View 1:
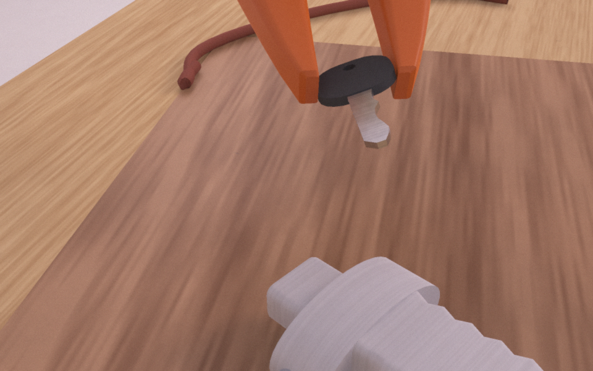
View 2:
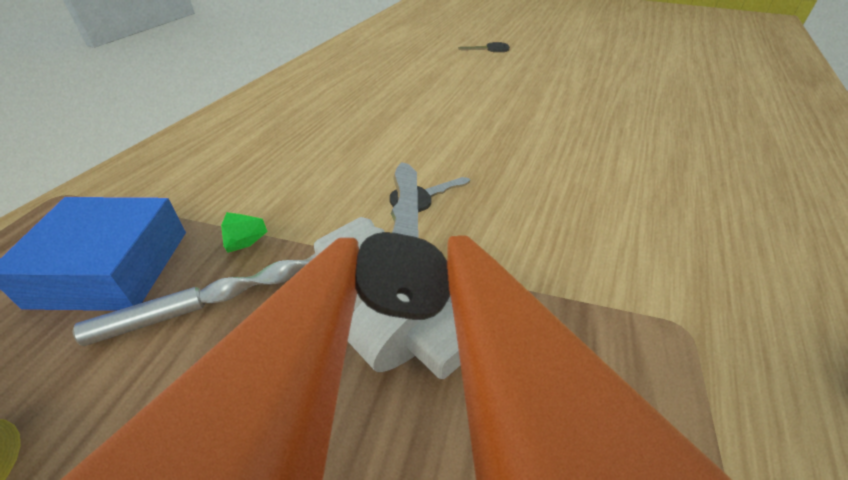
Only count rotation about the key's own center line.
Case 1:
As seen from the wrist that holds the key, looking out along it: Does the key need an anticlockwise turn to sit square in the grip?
yes

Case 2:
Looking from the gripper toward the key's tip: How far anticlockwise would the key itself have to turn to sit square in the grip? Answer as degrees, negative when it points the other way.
18

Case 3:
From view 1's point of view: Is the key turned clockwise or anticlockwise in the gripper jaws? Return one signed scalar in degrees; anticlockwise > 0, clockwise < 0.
18

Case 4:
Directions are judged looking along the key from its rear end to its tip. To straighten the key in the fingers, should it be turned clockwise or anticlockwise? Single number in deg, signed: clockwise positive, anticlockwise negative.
-18
